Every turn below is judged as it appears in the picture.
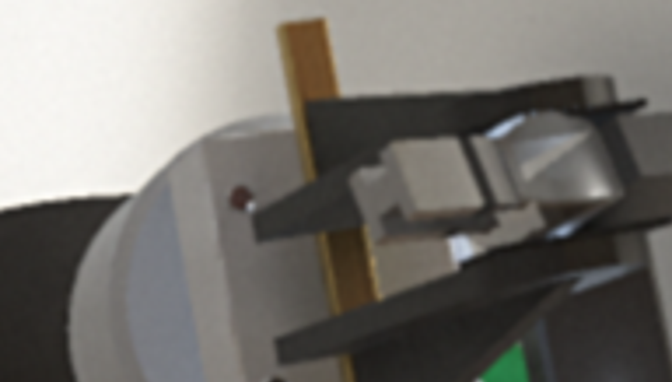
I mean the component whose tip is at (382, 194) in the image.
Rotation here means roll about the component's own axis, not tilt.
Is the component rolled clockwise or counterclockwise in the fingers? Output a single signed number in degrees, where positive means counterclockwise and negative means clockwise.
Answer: 15
